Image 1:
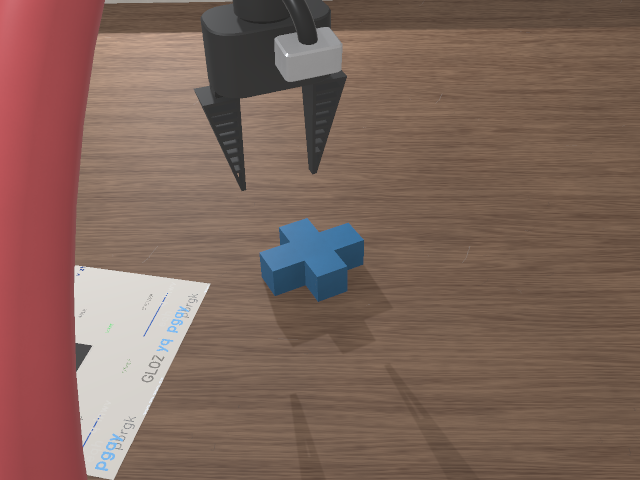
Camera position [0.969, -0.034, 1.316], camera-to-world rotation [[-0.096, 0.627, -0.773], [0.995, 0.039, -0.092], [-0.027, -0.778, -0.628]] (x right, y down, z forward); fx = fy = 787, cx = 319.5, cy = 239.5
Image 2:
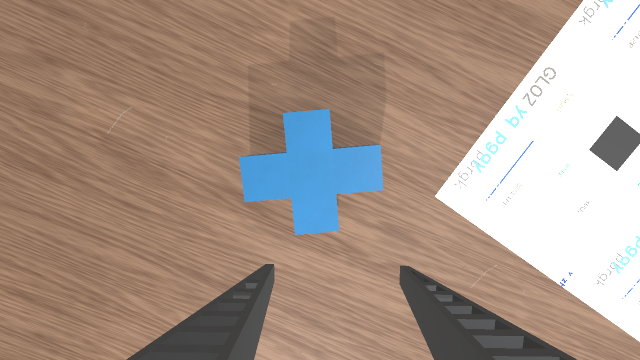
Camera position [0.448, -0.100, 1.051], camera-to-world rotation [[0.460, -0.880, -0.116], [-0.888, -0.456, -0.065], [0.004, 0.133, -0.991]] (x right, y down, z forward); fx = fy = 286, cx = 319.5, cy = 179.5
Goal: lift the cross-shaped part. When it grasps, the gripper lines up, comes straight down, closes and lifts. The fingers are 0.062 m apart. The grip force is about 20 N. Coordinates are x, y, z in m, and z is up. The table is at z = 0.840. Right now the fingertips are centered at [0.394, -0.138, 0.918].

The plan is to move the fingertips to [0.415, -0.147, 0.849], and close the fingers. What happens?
A finger hits the cross-shaped part on the way in.
